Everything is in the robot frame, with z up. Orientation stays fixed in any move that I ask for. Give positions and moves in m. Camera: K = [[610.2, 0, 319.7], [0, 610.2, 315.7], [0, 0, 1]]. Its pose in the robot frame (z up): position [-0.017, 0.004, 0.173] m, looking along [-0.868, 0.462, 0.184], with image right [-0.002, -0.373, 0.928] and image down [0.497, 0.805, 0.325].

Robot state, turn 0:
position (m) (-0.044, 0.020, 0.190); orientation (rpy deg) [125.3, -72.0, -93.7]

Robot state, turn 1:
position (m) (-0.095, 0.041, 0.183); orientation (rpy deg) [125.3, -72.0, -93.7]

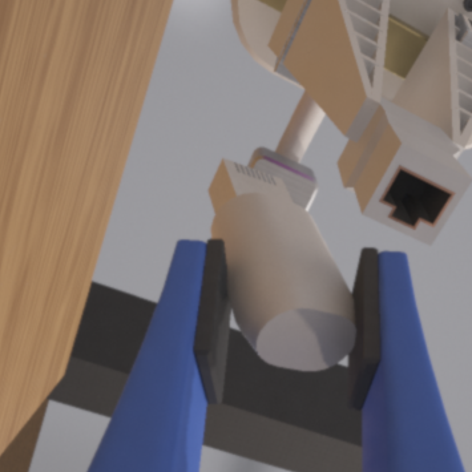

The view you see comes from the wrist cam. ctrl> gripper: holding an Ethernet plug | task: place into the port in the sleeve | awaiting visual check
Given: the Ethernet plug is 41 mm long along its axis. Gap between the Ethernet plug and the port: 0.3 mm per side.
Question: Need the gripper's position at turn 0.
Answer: (-0.044, 0.020, 0.190)
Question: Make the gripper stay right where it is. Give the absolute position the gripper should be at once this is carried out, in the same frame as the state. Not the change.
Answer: (-0.095, 0.041, 0.183)
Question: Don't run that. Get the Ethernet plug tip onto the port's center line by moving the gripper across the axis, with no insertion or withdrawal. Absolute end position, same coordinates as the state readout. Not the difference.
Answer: (-0.097, 0.035, 0.217)
